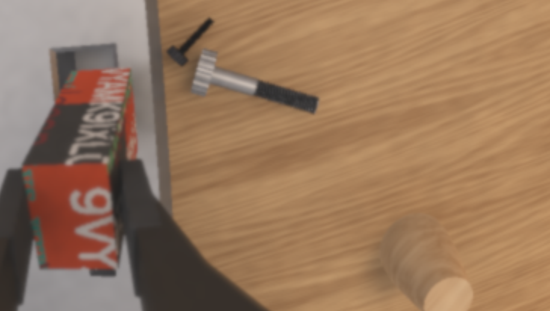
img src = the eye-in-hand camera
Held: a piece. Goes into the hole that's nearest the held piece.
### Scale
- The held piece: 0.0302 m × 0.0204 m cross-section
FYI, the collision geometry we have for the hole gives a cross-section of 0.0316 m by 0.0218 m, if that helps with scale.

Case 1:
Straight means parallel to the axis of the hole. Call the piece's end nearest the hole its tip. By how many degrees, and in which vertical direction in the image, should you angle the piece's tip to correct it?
10° down
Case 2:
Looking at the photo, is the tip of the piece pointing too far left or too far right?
It's pointing too far left.
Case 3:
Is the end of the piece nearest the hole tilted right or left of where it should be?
left
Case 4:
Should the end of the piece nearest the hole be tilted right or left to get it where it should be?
right
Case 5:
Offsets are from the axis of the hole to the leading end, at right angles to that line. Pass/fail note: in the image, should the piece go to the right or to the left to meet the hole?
To the left
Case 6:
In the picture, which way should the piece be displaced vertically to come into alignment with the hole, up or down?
Up
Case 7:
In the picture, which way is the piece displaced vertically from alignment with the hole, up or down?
Down
